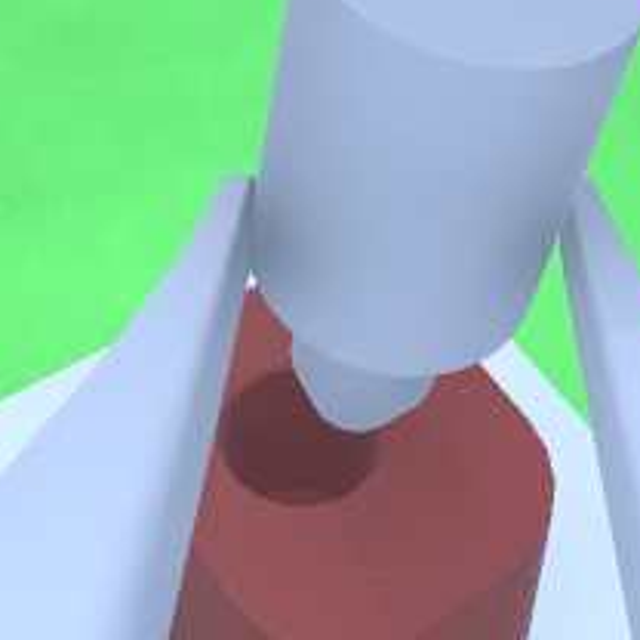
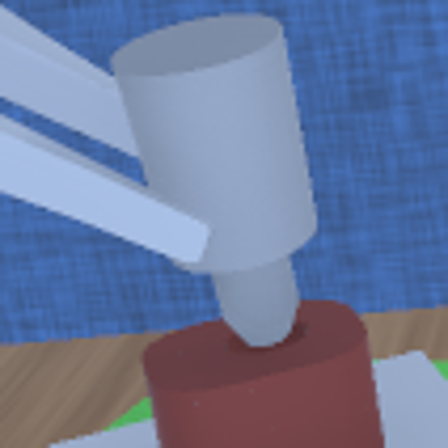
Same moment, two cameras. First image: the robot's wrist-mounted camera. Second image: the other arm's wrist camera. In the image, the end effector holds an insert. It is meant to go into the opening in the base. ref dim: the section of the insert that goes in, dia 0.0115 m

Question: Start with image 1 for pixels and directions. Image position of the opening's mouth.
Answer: [302, 431]
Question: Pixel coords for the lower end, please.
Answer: [353, 394]
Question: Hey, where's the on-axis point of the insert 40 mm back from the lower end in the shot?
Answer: [459, 18]
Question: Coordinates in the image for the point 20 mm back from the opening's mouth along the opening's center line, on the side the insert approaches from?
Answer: [315, 257]
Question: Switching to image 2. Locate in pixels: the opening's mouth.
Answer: [266, 335]
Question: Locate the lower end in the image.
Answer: [267, 334]
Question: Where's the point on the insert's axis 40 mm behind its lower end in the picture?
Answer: [208, 89]
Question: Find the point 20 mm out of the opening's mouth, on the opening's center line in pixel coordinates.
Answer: [244, 212]
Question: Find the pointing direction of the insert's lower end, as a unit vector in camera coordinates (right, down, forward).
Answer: [0.14, 0.92, 0.37]
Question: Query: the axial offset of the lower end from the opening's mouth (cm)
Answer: 0.18 cm
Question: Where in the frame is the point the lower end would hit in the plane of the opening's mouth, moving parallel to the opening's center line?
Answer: [269, 345]
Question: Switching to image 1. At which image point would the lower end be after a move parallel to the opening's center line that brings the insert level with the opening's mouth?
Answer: [352, 408]
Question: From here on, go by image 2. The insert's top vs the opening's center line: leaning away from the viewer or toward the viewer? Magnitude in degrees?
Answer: toward, 6°
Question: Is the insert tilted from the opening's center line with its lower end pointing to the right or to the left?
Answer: right
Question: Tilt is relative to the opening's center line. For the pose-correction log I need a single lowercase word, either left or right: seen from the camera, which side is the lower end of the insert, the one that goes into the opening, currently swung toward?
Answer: right
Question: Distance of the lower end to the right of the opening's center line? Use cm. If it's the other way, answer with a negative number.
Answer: 0.02
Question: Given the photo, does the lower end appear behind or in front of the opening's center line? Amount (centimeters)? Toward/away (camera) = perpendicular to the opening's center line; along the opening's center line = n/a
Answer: in front, 0.44 cm
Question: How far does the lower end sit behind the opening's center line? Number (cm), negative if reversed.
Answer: -0.44
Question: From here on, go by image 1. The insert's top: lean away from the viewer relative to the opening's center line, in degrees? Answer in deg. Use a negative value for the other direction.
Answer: 0
